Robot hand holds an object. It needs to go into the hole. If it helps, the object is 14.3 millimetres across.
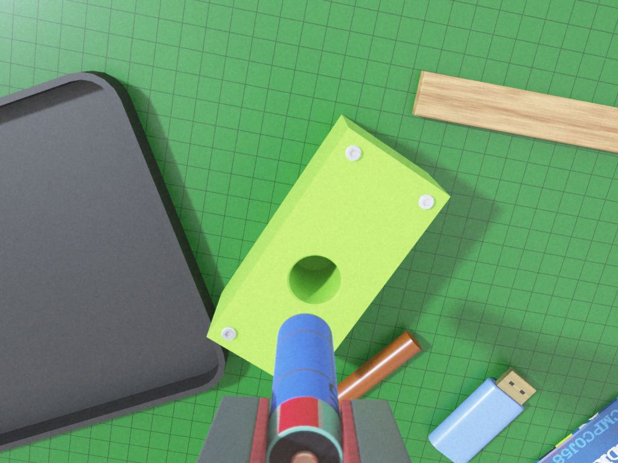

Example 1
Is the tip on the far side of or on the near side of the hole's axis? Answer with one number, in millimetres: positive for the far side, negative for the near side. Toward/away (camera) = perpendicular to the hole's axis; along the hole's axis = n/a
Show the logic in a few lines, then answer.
Tip at [305, 337], hole at [315, 280]
Gap along the axis ≈ 43.5 mm
Pushed straight in, it lands at [305, 278]
Its miss has a component of 2.8 px to the near side
Scale that way ≈ 2.87 px/mm
Offset = 2.8 / 2.87 = 1.0 mm
Answer: -1.0

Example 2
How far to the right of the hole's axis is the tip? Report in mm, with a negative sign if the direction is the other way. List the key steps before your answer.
Tip at [305, 337], hole at [315, 280]
Gap along the axis ≈ 43.5 mm
Pushed straight in, it lands at [305, 278]
Its miss has a component of 9.7 px left
Scale that way ≈ 3.07 px/mm
Offset = 9.7 / 3.07 = 3.2 mm
Answer: -3.2
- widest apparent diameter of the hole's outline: 52 px
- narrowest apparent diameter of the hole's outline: 49 px
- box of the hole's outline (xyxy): [289, 256, 341, 304]
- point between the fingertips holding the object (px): [304, 423]
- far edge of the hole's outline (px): [315, 304]
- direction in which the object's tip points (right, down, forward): [0.00, -0.28, 0.96]
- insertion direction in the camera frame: [0.00, -0.28, 0.96]
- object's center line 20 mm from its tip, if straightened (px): [304, 377]
